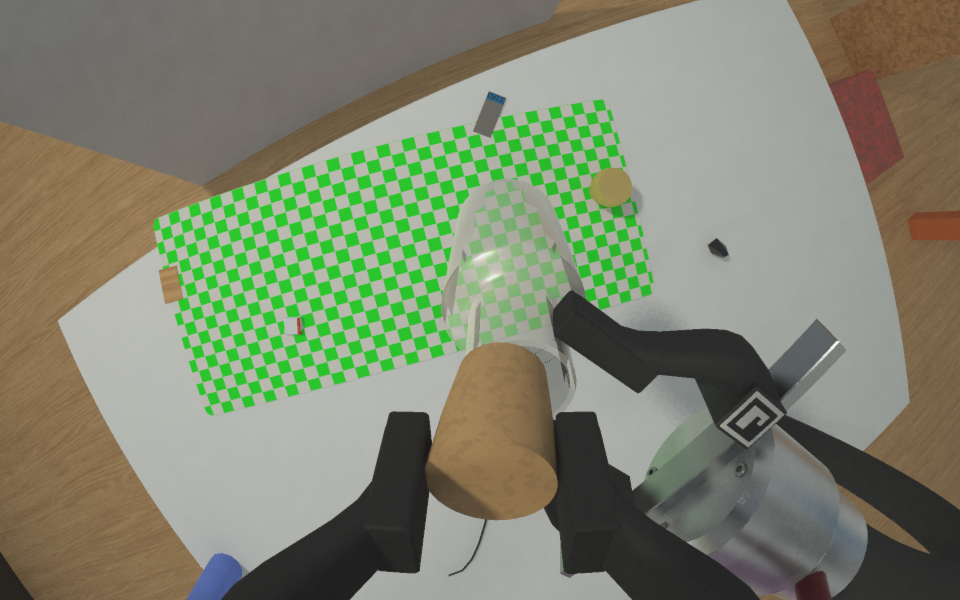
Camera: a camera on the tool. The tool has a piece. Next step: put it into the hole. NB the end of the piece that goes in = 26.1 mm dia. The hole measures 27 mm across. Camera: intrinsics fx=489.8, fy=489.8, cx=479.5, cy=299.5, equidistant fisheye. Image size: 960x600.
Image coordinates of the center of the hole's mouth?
(520, 387)
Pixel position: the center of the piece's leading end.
(502, 378)
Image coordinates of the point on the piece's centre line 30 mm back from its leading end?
(491, 468)
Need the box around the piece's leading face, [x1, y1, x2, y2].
[458, 342, 546, 409]
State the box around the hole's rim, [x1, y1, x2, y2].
[469, 345, 570, 424]
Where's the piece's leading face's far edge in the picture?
(504, 409)
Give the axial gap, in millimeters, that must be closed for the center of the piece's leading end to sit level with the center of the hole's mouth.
2.2 mm
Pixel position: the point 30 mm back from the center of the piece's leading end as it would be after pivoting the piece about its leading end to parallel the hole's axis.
(504, 464)
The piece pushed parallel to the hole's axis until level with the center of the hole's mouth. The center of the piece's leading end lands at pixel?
(502, 373)
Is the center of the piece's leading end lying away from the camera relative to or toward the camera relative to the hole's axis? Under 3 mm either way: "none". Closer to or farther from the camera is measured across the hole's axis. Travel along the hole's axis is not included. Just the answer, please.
Toward
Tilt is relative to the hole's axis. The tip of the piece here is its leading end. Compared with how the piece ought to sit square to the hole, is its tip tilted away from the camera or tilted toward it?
Toward it
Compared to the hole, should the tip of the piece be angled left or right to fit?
Left.
